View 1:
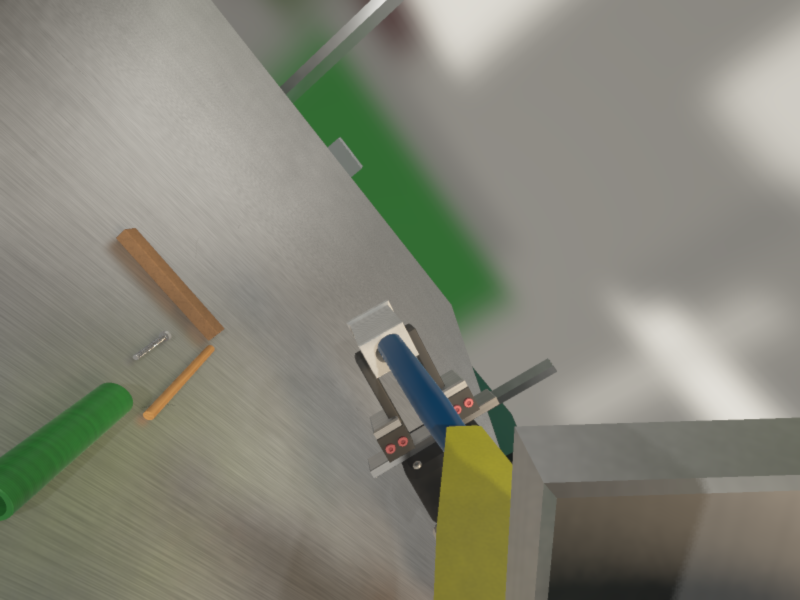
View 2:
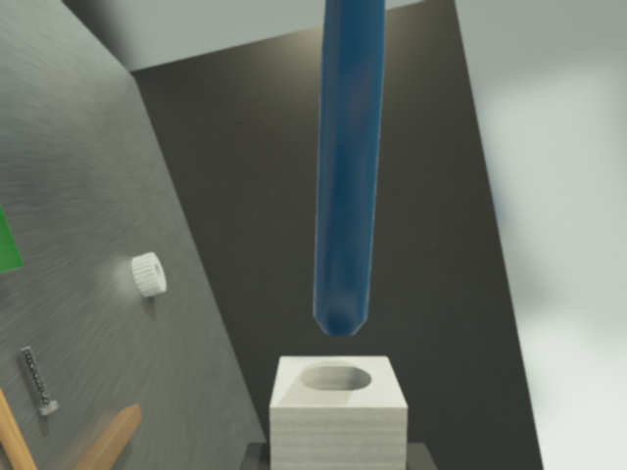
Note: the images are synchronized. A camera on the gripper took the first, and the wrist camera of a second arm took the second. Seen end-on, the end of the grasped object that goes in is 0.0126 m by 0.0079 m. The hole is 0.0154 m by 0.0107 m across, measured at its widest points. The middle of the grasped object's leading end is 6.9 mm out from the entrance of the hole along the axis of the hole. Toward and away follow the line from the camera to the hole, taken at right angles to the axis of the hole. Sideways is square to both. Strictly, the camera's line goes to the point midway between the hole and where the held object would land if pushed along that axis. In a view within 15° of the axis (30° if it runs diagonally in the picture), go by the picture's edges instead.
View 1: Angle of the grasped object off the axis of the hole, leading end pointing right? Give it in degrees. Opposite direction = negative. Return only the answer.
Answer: -2
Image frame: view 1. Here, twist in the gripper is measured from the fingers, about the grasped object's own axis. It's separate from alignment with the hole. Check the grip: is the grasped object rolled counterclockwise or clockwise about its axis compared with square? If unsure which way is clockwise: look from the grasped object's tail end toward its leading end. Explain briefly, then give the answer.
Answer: Across its leading end, its midline runs from [380, 344] to [393, 335]
Square in the fingers, that would run from [379, 341] to [394, 338]
So it's rolled about 29° counterclockwise
=> counterclockwise
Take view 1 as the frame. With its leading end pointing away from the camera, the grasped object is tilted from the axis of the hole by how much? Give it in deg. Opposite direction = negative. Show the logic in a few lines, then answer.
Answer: Leading end at [386, 340]
50 mm back along its center line: [424, 395]
If it were straight, that would be at [414, 385]
The difference has a component of 14.4 px away from the camera
At about 2.27 px/mm, that's 14.4 / 2.27 = 6.3 mm
Its tail end leans asin(6.3 / 50) = 7° that way, so its leading end points toward the camera
=> -7
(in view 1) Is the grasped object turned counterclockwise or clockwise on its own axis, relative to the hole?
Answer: counterclockwise
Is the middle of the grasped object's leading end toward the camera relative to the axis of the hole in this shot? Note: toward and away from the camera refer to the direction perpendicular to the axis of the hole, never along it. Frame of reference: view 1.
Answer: yes
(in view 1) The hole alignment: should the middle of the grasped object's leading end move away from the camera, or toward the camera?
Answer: away
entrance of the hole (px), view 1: [389, 350]
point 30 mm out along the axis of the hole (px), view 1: [403, 375]
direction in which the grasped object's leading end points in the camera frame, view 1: [-0.32, -0.33, 0.89]
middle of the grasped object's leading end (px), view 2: [339, 330]
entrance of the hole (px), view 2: [335, 377]
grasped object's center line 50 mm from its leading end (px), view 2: [350, 108]
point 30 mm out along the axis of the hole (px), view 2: [336, 239]
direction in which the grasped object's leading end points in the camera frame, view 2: [-0.03, 0.97, 0.25]
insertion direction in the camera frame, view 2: [0.00, 0.99, 0.13]
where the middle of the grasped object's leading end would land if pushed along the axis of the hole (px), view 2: [339, 358]
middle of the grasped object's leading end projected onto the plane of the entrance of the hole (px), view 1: [384, 335]
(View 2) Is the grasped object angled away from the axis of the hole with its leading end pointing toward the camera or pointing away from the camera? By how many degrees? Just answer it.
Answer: away, 7°
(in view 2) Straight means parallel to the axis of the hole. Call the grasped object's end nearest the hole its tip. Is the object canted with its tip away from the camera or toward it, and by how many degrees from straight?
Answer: Tip away from the camera, 7°
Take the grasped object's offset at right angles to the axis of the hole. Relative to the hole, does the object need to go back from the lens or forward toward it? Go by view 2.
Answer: Forward toward the lens, 9.2 mm.
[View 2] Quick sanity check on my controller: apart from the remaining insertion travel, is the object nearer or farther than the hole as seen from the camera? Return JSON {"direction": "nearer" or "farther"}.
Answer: {"direction": "farther"}
